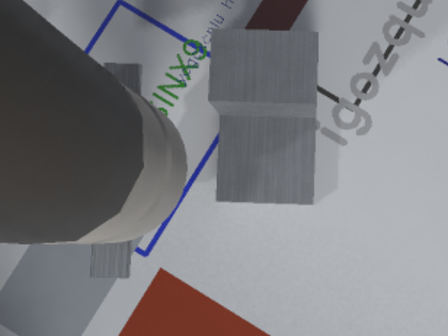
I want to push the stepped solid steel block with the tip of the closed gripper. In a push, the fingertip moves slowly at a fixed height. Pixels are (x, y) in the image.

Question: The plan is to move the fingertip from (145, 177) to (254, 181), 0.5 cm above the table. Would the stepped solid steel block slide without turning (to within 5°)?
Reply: No
